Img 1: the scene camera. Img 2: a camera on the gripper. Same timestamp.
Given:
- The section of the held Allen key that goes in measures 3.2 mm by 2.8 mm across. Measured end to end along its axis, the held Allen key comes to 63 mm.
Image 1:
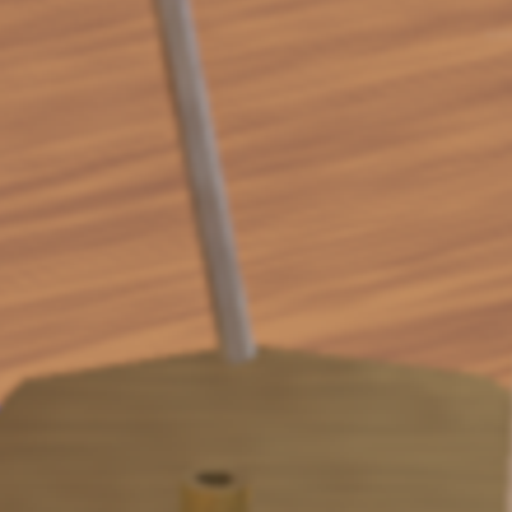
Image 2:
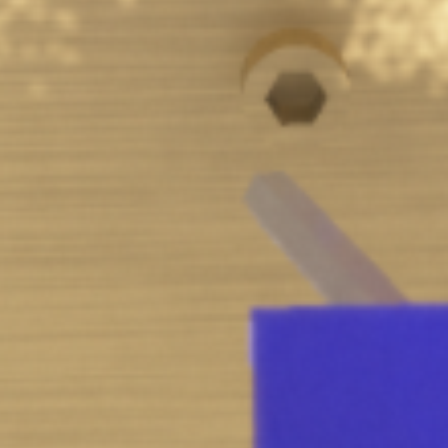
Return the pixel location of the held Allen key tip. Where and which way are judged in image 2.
(269, 195)

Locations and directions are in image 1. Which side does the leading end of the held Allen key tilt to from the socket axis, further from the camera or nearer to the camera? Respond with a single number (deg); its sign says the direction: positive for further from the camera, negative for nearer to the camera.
4

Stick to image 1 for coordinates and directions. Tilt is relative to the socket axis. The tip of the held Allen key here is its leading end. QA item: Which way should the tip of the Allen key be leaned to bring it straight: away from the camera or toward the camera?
The tip should be leaned 4° toward the camera.

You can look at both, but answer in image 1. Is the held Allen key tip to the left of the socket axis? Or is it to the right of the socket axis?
Right

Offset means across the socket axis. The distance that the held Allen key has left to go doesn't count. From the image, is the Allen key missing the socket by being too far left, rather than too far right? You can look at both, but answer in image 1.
No

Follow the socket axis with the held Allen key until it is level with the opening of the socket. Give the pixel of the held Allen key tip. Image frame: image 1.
(233, 469)

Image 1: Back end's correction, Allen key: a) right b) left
a

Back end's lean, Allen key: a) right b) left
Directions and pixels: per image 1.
b

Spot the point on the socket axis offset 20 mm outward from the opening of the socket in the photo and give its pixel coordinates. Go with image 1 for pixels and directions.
(223, 269)

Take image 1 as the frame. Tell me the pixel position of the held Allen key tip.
(238, 357)

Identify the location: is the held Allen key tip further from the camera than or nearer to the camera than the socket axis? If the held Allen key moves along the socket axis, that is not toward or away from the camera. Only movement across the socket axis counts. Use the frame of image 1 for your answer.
Further

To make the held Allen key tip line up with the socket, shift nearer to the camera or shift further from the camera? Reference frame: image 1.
Nearer

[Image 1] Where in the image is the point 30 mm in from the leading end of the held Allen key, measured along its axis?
(179, 50)

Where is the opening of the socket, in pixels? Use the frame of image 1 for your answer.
(215, 478)

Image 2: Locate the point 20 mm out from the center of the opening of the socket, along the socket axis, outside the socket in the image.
(311, 209)

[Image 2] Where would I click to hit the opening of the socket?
(296, 98)

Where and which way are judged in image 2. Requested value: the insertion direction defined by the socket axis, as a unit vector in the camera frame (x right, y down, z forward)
[0.00, -0.23, 0.97]

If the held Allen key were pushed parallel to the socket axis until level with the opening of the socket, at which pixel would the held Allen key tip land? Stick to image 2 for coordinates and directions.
(264, 136)

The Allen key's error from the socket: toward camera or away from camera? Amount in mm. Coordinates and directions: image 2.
Away from camera, 2.1 mm.

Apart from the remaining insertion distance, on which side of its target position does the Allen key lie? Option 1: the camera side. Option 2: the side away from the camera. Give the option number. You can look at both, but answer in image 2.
2

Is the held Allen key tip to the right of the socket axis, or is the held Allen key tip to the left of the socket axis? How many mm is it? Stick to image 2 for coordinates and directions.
Left, 2.1 mm
